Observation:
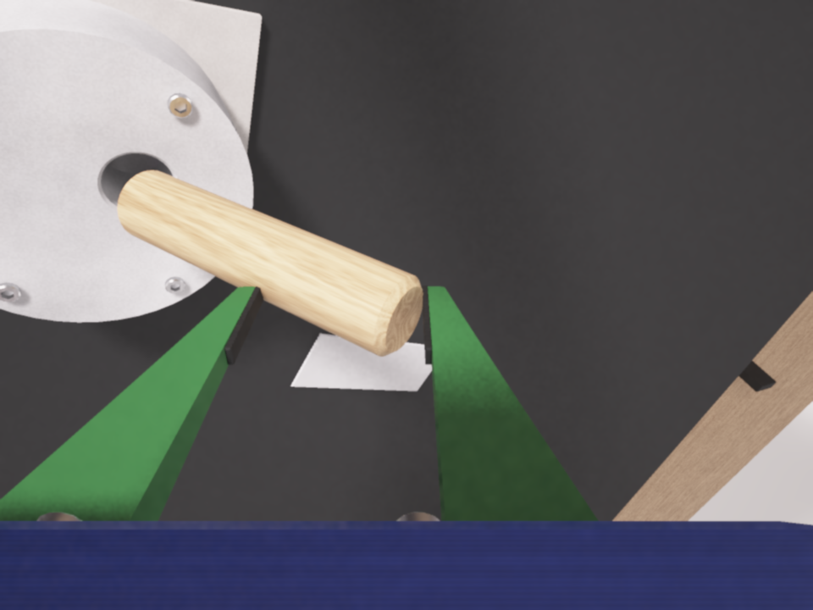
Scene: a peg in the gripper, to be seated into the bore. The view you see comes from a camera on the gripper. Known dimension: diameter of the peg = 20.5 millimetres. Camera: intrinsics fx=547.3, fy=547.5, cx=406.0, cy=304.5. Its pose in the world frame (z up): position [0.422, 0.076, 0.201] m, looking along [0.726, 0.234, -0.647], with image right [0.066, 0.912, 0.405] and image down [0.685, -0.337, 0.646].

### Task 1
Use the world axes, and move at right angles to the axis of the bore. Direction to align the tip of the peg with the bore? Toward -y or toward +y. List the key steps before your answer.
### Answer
Move to the right ≈ -0.8 mm, along [0.24, 0.97, 0.00]
Move away from the viewer ≈ 0.9 mm, along [0.97, -0.24, 0.00]
y: -0.8 × 0.97 + 0.9 × -0.24 = -1.0 mm
Answer: -y
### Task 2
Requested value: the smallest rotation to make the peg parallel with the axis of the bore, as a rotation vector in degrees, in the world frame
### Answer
[34, -2, 0]
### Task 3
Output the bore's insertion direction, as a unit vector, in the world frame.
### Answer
[0.00, 0.00, -1.00]
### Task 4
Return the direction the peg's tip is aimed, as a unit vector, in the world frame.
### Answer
[-0.03, -0.56, -0.83]
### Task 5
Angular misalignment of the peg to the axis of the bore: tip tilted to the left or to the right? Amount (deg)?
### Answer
left, 33°
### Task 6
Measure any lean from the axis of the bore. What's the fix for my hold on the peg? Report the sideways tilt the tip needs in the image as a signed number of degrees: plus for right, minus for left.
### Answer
33°
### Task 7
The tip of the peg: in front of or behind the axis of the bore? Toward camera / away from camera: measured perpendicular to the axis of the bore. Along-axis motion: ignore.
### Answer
in front
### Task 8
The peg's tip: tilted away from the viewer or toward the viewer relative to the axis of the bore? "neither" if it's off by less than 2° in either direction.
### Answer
away
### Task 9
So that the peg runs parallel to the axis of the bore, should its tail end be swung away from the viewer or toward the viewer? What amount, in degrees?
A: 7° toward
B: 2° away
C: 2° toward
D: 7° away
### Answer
D
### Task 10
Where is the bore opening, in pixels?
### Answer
(139, 185)
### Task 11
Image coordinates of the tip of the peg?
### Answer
(145, 202)
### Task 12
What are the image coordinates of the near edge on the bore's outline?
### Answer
(133, 154)
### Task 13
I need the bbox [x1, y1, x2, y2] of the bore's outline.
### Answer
[101, 154, 175, 214]
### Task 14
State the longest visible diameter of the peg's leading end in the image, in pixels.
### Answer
56 px
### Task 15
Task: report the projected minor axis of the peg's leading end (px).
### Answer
47 px
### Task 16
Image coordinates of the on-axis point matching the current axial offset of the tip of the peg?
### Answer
(142, 205)
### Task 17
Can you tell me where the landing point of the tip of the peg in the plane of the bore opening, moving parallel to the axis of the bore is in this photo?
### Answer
(141, 182)
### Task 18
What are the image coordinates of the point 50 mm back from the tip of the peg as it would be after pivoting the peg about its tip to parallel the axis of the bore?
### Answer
(165, 314)
